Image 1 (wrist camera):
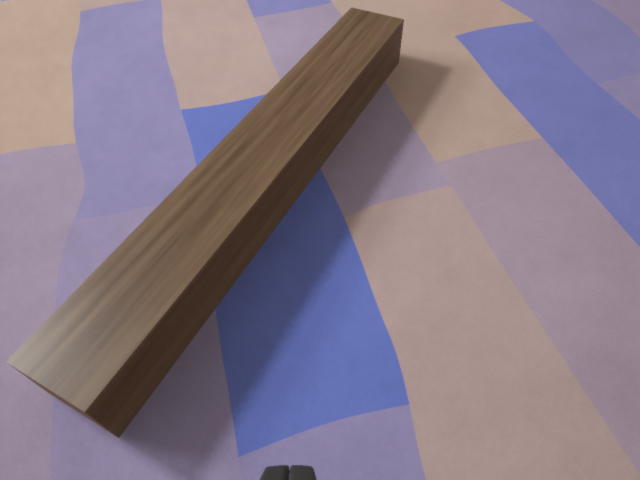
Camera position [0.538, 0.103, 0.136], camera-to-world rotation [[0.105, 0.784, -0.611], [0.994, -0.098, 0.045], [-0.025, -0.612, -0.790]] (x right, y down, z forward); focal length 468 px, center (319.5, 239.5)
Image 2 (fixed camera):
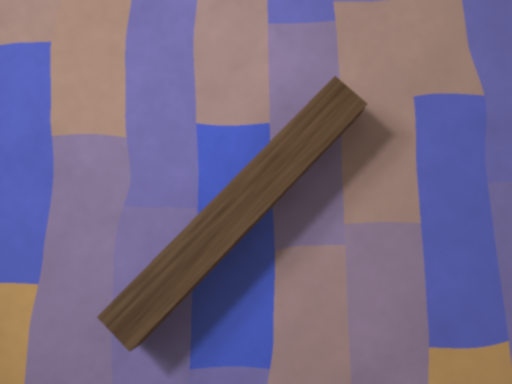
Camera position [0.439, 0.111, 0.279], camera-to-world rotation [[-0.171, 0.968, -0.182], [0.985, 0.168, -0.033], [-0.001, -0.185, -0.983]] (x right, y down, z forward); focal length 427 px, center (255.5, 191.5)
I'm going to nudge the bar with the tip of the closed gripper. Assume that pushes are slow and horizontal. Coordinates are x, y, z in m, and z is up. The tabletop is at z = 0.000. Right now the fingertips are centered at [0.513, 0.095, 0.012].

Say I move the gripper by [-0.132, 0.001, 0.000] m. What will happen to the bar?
It slides along with almost no turn.

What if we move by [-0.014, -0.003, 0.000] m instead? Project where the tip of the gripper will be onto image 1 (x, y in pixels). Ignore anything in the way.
[275, 419]

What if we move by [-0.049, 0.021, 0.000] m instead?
[349, 293]
